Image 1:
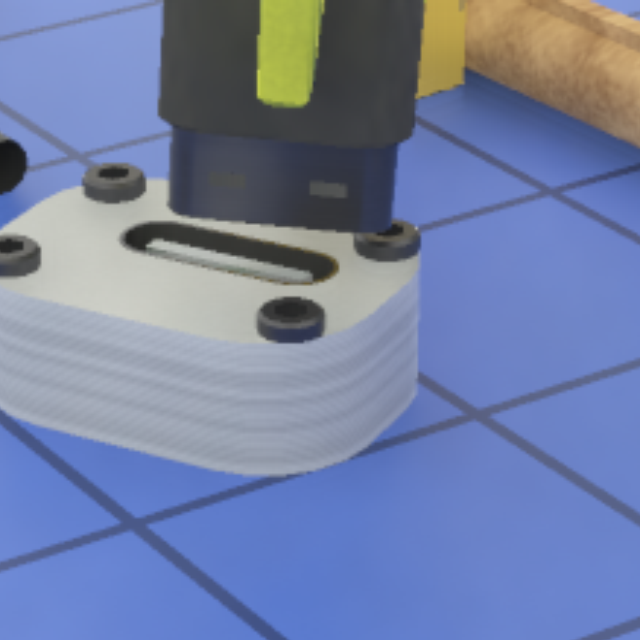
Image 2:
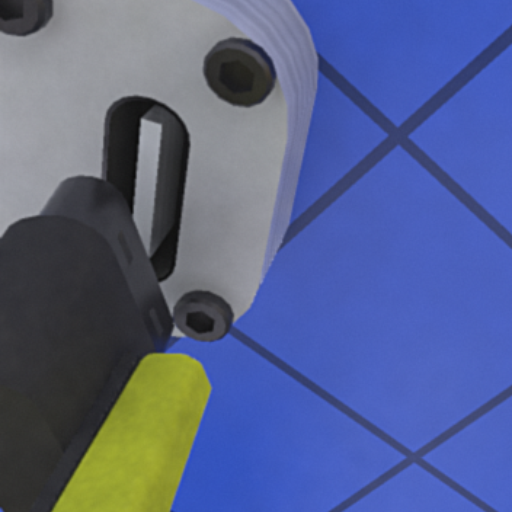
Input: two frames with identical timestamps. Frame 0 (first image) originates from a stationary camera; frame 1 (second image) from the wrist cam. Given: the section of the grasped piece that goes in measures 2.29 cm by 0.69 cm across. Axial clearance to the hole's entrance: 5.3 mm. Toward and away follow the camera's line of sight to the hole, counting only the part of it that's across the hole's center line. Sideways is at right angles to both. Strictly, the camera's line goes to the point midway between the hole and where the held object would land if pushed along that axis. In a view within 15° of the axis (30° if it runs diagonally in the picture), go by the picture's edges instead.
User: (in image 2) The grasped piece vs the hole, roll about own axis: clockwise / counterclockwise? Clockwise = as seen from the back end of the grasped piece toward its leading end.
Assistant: Counterclockwise

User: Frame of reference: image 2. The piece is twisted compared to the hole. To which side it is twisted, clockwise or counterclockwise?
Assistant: Counterclockwise

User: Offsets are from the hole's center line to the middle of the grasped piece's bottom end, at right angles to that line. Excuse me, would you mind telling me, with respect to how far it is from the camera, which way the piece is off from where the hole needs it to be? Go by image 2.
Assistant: Too far from the camera

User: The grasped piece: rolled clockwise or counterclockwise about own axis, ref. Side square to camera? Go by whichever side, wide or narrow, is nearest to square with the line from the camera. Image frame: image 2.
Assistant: Counterclockwise

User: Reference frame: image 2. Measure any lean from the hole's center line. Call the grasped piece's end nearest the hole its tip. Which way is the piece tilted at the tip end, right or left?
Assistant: Left

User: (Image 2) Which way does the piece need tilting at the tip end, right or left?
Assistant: Right
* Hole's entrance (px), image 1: (227, 252)
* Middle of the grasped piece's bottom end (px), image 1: (278, 216)
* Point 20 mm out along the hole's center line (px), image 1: (225, 68)
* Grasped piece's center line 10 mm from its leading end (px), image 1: (285, 120)
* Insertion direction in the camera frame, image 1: [0.02, 0.84, 0.55]
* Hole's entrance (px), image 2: (142, 196)
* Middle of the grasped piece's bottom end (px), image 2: (119, 264)
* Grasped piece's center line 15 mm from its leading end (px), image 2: (74, 355)
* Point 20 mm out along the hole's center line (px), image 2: (57, 301)
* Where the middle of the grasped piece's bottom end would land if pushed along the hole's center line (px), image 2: (137, 239)
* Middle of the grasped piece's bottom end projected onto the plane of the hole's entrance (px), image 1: (279, 263)

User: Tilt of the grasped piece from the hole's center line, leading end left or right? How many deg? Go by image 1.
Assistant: 4 deg left
